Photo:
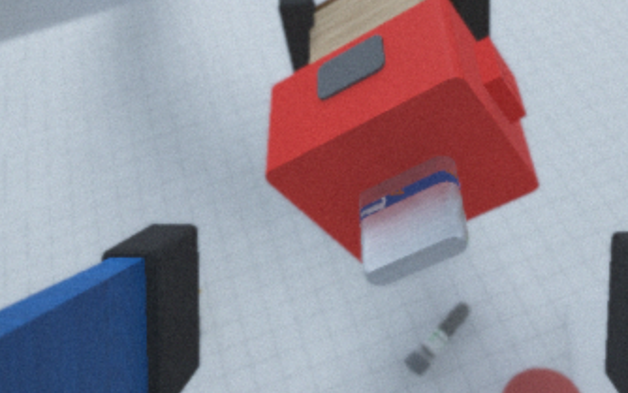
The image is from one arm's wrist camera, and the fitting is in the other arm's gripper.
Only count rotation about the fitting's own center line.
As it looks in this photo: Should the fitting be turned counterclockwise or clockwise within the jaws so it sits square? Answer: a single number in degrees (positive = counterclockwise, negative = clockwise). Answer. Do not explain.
-26
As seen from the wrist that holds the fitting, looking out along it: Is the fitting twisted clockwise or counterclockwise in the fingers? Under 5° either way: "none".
clockwise
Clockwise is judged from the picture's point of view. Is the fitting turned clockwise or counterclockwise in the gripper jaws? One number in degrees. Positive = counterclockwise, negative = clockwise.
26
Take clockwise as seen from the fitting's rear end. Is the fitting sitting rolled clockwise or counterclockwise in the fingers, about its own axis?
clockwise
